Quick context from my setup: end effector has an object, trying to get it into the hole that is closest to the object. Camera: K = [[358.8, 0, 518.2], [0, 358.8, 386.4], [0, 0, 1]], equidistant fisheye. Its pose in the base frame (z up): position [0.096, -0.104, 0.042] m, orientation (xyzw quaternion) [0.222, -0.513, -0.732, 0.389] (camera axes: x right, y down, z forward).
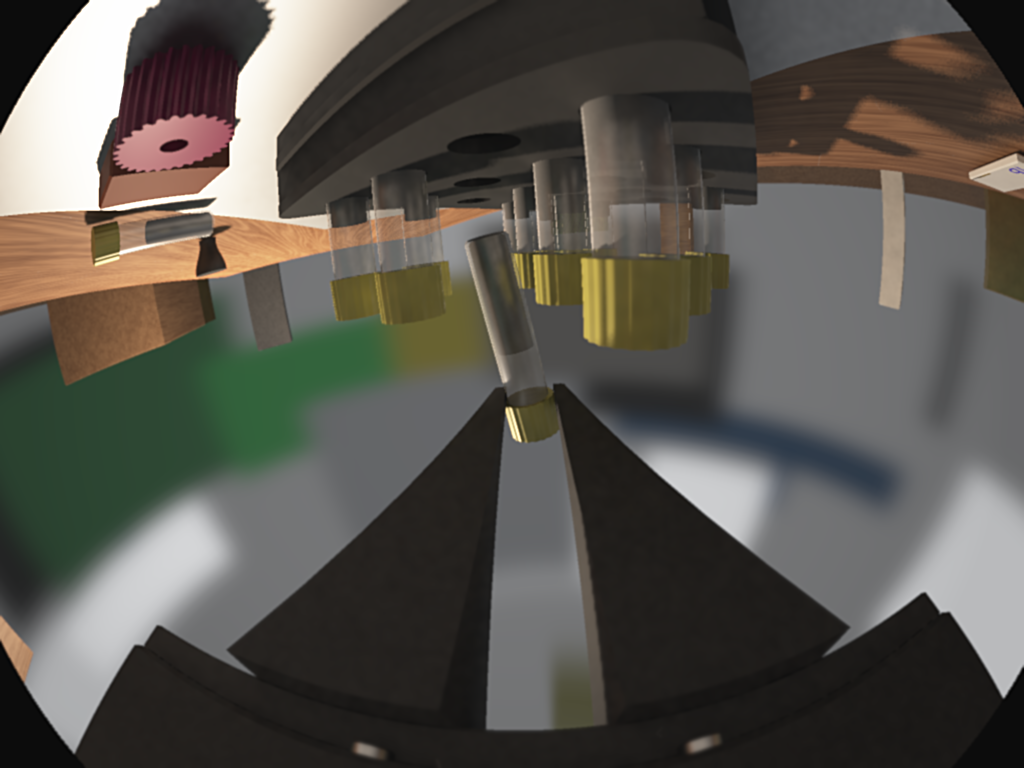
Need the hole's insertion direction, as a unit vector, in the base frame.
[0.00, 0.00, -1.00]
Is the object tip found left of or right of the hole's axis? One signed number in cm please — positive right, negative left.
0.1
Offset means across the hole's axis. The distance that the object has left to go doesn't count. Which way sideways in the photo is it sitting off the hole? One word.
right
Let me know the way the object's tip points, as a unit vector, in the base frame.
[0.08, 0.16, -0.98]
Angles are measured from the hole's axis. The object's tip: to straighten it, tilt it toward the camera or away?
Toward, by 3°.
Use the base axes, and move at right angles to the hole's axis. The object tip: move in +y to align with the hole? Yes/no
Yes
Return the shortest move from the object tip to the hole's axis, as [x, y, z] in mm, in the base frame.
[-0.6, 2.3, 0.0]
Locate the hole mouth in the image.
(477, 182)
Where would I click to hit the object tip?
(485, 236)
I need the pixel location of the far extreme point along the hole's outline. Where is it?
(477, 186)
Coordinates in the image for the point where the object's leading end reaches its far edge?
(486, 238)
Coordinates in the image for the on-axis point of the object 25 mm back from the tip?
(504, 308)
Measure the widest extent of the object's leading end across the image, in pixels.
41
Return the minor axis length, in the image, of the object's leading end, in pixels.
4
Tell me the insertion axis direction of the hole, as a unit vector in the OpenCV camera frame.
[-0.07, -0.92, -0.38]
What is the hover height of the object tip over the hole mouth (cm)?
1.9
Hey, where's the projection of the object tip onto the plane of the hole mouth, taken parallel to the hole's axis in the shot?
(481, 180)
